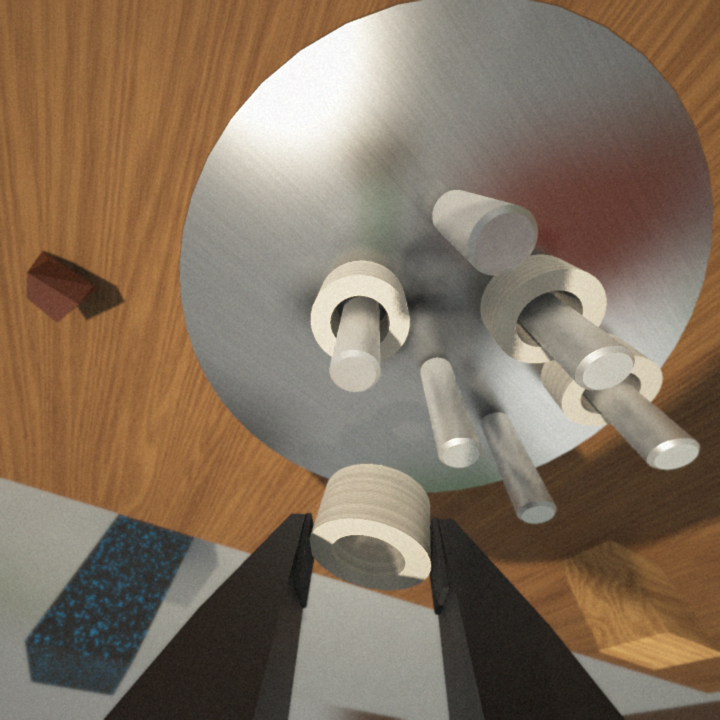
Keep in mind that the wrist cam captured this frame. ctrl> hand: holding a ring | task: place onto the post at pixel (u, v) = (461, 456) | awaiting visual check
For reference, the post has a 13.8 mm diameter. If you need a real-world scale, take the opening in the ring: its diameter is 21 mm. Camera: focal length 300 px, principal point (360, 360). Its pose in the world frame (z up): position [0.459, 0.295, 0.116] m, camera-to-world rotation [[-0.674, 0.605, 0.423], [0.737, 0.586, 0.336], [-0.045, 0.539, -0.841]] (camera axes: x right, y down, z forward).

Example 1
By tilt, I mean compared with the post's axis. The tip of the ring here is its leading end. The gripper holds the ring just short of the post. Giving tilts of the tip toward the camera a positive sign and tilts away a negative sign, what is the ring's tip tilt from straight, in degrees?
-4°

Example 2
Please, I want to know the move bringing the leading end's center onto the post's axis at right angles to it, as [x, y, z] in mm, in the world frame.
[-30.0, 8.1, 0.0]

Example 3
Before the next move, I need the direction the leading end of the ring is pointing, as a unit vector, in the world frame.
[-0.05, 0.14, -0.99]

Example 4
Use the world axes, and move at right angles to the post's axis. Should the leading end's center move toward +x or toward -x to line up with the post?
-x

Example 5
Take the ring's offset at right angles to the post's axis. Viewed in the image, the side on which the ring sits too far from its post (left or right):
Left

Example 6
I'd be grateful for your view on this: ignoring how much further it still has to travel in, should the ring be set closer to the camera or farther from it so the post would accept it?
closer

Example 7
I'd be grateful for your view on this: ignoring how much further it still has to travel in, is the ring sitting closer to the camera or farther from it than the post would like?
farther

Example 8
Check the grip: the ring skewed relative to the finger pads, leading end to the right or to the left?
right

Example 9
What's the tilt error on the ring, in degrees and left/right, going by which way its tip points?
7° right
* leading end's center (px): (376, 500)
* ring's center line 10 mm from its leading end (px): (372, 529)
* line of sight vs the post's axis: 52°
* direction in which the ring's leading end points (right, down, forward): [0.18, -0.49, 0.85]
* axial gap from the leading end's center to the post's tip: 5.7 mm
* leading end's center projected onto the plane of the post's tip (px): (376, 485)
